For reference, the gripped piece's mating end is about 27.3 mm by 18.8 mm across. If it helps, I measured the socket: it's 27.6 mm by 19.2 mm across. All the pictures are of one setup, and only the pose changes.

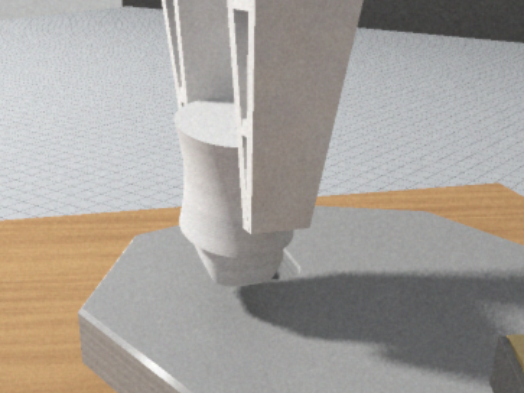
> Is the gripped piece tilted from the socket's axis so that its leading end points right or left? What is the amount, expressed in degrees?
Right, 1 degree

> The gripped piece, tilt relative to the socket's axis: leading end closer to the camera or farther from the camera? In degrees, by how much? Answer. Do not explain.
Farther, 5 degrees

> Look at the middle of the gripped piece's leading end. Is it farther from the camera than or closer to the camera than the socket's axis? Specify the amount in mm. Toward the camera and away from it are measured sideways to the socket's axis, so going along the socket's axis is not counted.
Closer, 23.2 mm

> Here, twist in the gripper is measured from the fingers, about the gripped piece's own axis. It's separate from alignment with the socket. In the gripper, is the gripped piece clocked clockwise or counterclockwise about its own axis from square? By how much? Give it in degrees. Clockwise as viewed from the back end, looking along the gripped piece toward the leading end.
Clockwise, 3 degrees

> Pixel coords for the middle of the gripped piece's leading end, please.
(236, 264)

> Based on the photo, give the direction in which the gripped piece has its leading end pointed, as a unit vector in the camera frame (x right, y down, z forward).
[0.00, 0.86, 0.51]

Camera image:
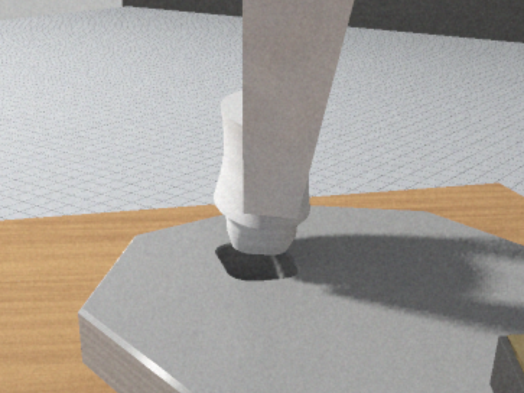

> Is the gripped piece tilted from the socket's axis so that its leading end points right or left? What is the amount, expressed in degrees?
Left, 5 degrees

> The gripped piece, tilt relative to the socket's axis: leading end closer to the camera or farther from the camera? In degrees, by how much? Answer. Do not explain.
Farther, 5 degrees

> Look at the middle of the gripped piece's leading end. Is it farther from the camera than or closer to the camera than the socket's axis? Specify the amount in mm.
Farther, 6.3 mm

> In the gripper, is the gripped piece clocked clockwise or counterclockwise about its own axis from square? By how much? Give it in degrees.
Counterclockwise, 5 degrees

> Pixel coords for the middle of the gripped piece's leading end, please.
(258, 236)

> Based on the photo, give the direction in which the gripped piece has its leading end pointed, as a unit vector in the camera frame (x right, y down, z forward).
[-0.09, 0.86, 0.51]

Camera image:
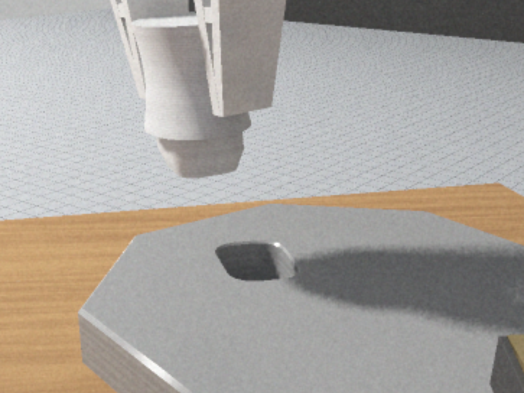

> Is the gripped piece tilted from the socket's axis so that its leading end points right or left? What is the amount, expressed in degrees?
Right, 5 degrees

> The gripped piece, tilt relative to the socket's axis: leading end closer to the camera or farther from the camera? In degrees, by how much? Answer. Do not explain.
Closer, 2 degrees

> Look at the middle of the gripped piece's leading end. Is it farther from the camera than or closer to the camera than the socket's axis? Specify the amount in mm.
Closer, 2.3 mm

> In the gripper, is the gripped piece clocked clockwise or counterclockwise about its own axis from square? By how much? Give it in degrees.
Clockwise, 15 degrees

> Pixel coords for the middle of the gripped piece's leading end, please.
(201, 166)

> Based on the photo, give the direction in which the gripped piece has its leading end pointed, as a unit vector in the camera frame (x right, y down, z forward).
[0.08, 0.91, 0.41]

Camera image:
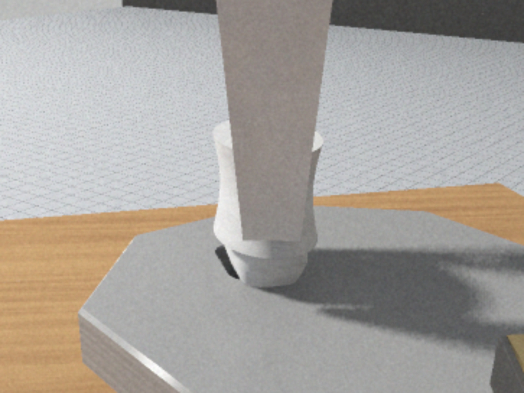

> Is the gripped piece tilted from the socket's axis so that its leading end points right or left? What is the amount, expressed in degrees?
0 degrees

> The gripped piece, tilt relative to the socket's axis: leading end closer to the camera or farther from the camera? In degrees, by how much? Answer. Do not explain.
Farther, 1 degree

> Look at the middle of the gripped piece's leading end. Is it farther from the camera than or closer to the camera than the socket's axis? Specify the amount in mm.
Closer, 7.4 mm

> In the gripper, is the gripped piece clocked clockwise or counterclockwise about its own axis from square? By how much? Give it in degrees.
Counterclockwise, 16 degrees

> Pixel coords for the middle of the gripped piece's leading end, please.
(263, 268)

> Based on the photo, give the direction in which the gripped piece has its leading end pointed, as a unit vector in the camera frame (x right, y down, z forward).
[-0.01, 0.89, 0.45]

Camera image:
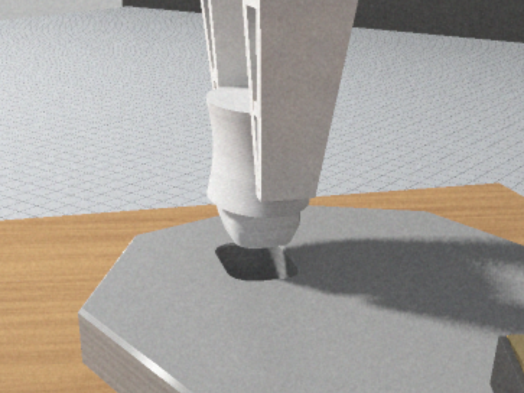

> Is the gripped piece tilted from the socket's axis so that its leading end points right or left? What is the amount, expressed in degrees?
0 degrees

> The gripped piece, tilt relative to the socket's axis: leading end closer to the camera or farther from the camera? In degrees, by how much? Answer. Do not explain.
0 degrees

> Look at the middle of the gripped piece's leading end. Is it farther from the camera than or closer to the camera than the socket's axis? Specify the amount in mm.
0.0 mm

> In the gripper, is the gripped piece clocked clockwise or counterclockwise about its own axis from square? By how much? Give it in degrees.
0 degrees

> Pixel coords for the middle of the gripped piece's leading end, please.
(257, 233)

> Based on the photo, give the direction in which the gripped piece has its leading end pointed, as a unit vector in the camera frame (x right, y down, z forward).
[-0.01, 0.90, 0.43]

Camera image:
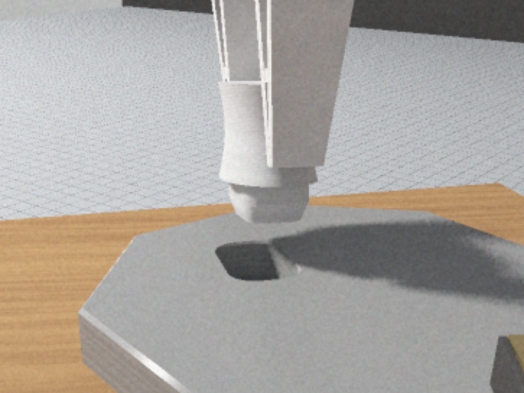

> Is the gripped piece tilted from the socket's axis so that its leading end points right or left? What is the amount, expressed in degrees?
Right, 1 degree

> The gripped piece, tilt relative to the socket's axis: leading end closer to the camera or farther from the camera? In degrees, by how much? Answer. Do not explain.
Closer, 9 degrees

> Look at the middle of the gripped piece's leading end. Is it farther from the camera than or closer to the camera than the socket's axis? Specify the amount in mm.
Farther, 9.6 mm

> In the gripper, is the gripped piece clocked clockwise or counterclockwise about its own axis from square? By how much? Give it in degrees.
0 degrees

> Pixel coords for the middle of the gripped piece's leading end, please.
(267, 215)

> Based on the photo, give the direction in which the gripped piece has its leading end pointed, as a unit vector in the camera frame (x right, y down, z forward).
[0.00, 0.96, 0.29]

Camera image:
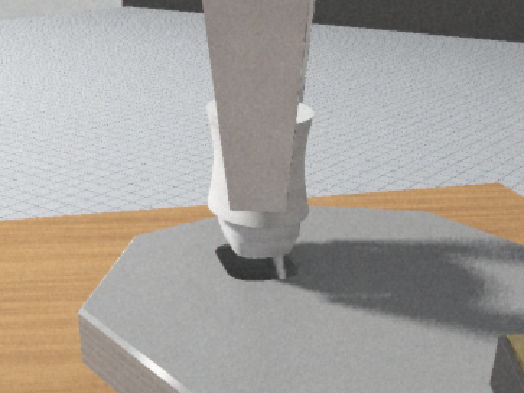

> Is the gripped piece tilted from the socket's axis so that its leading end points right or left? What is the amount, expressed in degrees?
0 degrees

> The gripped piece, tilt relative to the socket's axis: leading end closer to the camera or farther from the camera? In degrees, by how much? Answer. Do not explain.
0 degrees

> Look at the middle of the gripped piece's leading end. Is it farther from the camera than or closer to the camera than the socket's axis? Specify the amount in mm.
Closer, 0.1 mm

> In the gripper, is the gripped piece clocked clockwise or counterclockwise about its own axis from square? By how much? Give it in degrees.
Counterclockwise, 21 degrees

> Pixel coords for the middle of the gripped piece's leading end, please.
(257, 242)

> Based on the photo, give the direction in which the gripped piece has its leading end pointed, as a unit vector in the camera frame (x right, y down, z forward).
[-0.01, 0.90, 0.43]

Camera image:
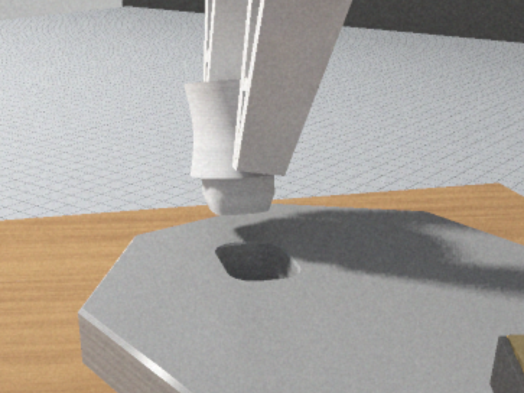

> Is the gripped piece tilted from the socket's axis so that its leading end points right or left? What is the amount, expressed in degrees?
Right, 4 degrees

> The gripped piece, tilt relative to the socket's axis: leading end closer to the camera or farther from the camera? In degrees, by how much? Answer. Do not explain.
Closer, 12 degrees

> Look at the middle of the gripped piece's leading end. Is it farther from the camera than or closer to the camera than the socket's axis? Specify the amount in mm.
Farther, 18.6 mm

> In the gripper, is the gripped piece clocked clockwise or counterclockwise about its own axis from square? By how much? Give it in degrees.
Clockwise, 3 degrees

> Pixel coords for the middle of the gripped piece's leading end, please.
(238, 209)

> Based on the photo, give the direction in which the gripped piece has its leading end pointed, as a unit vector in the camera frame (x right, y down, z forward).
[0.06, 0.97, 0.24]
